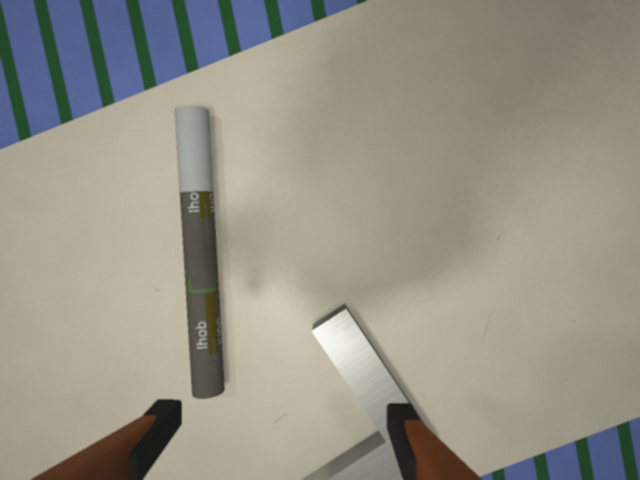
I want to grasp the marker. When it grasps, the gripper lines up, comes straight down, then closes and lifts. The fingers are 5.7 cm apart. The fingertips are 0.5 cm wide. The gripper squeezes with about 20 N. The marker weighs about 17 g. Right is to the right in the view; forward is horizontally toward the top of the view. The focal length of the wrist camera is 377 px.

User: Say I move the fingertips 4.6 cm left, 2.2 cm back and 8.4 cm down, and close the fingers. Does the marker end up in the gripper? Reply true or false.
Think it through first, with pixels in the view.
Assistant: Open fingertips: (155, 372) and (267, 374)
Their height above the table: 0.7 cm
Way in: clear.
The fingers overlap it by 0.9 cm from their tips.
Width at the pads: 1.5 cm
Once gripped, the pads press on it about 5° from head-on.
Weight: about 17 g
Center of mass: (200, 252), 6.2 cm horizontally from the middle of where it's gripped
The pads can hold that.
Answer: true
